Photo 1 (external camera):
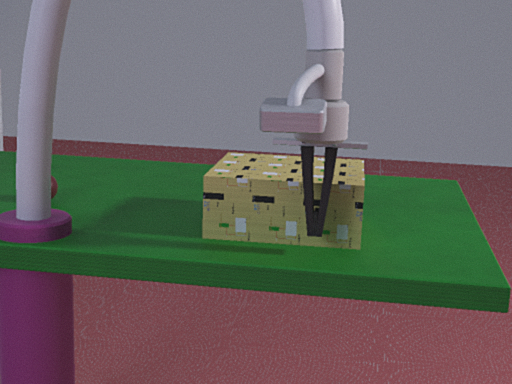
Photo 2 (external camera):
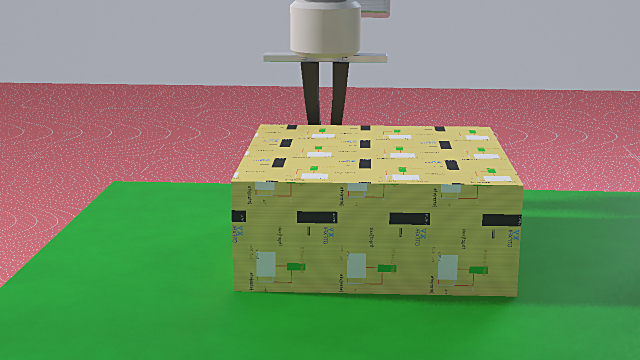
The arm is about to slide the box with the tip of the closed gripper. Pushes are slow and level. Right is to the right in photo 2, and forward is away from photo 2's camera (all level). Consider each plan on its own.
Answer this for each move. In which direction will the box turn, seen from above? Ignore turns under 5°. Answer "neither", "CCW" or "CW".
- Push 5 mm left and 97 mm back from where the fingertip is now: CCW
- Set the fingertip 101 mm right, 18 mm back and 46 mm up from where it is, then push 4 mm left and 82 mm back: CW
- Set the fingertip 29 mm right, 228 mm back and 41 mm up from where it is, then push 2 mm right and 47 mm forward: neither
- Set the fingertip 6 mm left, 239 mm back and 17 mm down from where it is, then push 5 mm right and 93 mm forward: CW
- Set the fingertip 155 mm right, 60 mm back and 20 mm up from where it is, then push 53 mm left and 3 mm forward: CCW
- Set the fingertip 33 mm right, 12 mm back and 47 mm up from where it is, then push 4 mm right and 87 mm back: neither
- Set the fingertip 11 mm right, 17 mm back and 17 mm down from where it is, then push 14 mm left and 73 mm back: CCW
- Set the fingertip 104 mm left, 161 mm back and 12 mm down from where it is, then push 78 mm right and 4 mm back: CCW
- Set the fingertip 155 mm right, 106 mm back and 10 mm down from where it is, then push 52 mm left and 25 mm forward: CCW
